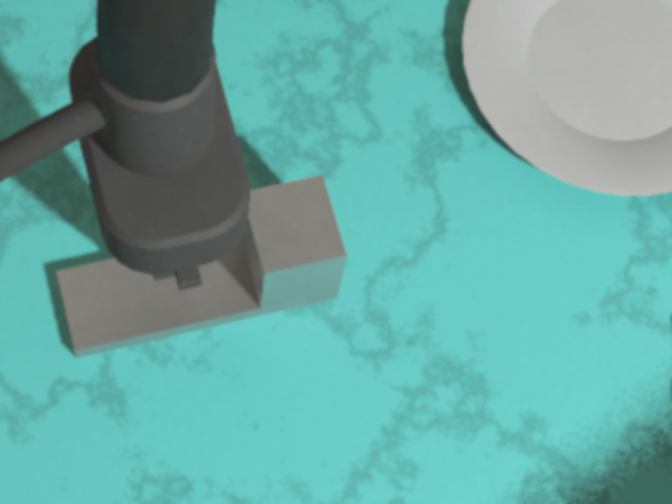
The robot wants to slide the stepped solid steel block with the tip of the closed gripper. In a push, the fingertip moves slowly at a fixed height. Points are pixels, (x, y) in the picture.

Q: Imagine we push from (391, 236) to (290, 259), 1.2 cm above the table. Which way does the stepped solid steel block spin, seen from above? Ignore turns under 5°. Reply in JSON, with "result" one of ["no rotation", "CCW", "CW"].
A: {"result": "no rotation"}
